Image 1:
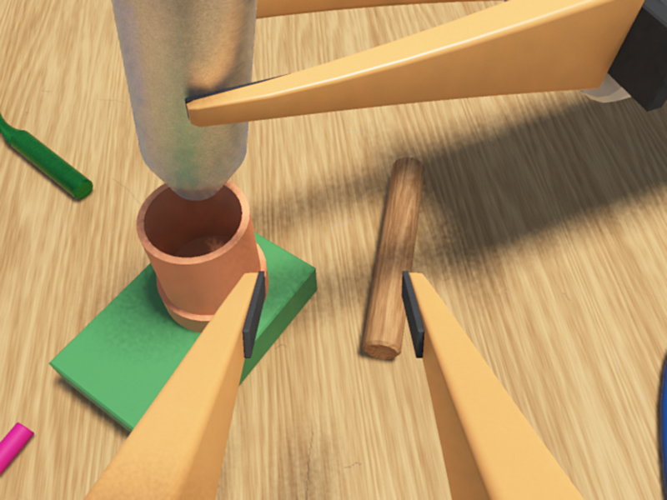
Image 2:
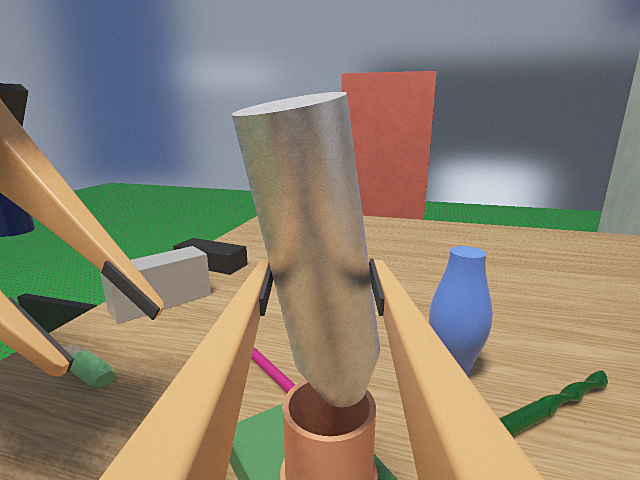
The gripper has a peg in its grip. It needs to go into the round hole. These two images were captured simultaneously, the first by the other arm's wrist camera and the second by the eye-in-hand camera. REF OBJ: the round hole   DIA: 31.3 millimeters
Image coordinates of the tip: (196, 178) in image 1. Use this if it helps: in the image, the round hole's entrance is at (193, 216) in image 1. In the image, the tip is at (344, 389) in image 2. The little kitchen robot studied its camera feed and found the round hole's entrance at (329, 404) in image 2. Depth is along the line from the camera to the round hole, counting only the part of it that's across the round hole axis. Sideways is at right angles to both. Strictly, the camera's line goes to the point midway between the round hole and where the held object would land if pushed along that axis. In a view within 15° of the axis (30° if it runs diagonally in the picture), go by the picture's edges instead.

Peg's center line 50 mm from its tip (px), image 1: (189, 60)
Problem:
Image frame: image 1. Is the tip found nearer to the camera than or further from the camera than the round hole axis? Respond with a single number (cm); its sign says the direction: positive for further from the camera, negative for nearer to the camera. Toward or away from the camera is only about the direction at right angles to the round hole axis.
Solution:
+0.55
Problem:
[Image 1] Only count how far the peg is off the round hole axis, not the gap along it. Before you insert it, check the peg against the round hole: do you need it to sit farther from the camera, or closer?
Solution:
Closer
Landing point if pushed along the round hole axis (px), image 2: (343, 413)
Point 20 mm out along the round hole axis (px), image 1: (179, 175)
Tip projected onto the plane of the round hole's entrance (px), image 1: (202, 200)
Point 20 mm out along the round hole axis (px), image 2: (329, 360)
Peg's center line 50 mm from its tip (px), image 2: (321, 271)
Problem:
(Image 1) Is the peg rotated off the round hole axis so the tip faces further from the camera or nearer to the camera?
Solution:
Further
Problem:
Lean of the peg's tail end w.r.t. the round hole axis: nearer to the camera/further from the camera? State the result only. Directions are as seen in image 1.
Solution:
Nearer
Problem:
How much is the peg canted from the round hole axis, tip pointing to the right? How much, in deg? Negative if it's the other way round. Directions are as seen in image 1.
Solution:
-7.2
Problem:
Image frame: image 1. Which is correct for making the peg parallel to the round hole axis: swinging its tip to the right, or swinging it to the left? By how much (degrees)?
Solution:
Right, 7.2°
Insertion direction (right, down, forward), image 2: [0.00, 0.95, 0.32]
